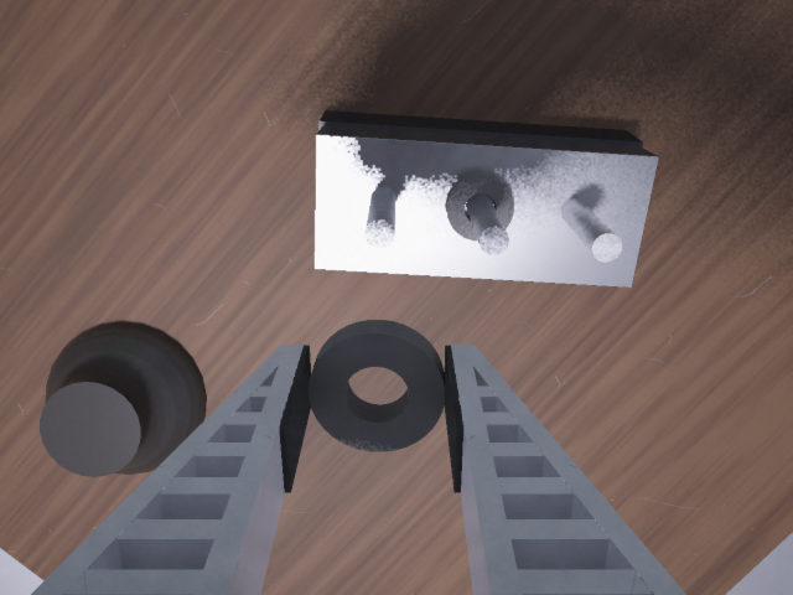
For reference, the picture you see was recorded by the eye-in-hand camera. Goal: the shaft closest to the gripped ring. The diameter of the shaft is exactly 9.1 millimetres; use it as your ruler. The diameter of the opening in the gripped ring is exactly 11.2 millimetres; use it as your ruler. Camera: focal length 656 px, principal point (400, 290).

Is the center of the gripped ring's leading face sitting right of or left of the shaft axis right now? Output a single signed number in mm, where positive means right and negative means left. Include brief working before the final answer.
Leading end at (378, 378), shaft at (380, 234)
Gap along the axis ≈ 83.8 mm
Pushed straight on, it lands at (387, 237)
Its miss has a component of 7.6 px right
Scale that way ≈ 3.34 px/mm
Offset = 7.6 / 3.34 = 2.3 mm
So: 2.3
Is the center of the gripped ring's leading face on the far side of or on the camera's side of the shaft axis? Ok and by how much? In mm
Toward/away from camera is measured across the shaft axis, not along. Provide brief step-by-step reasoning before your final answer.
Leading end at (378, 378), shaft at (380, 234)
Gap along the axis ≈ 83.8 mm
Pushed straight on, it lands at (387, 237)
Its miss has a component of 3.2 px away from the camera
Scale that way ≈ 3.19 px/mm
Offset = 3.2 / 3.19 = 1.0 mm
So: Far side, 1.0 mm
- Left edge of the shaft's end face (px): (365, 232)
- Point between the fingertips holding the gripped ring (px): (377, 372)
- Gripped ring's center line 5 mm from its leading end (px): (376, 392)
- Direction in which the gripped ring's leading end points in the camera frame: [0.04, -0.38, 0.92]
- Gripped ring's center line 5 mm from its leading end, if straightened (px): (377, 392)
